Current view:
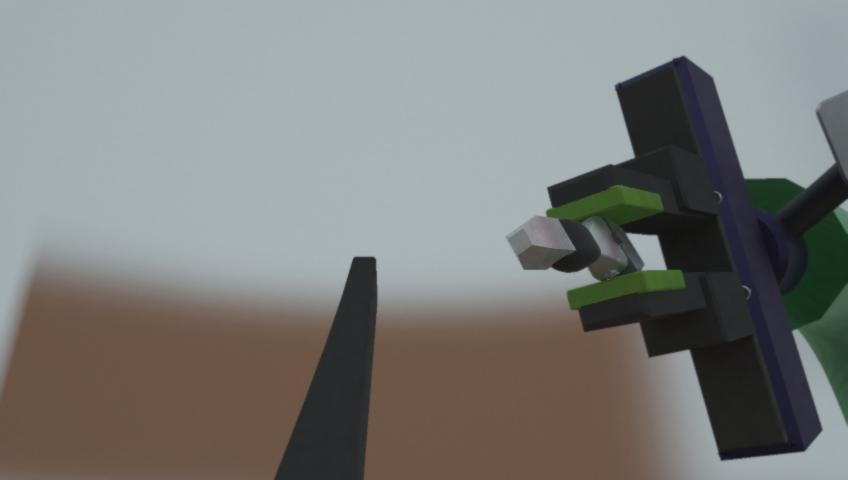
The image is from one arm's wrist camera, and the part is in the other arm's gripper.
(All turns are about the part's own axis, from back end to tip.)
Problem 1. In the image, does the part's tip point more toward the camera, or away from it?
Toward
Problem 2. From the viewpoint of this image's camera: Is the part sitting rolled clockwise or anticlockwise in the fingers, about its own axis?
Anticlockwise
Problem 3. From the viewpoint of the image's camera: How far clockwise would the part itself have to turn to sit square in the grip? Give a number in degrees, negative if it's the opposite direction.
16
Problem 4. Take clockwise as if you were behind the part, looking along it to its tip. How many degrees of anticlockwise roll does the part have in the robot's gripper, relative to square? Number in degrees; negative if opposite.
-16
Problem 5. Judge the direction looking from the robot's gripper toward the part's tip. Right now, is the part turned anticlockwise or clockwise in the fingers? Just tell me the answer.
Clockwise
